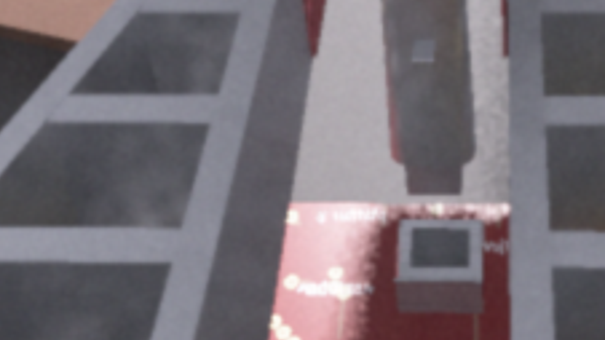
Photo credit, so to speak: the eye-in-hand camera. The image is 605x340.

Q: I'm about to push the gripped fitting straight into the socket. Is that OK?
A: Yes. It's lined up and straight, so guide it straight in.
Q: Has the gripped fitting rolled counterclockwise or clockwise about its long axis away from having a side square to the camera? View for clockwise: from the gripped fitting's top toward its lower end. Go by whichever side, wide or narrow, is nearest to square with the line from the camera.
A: Clockwise
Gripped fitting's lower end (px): x=435, y=179
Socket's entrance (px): x=439, y=247
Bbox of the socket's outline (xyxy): [409, 227, 470, 268]
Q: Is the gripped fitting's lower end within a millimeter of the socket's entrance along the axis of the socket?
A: No
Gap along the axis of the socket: 14 mm
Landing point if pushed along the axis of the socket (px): x=439, y=247
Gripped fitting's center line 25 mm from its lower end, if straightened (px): x=426, y=40
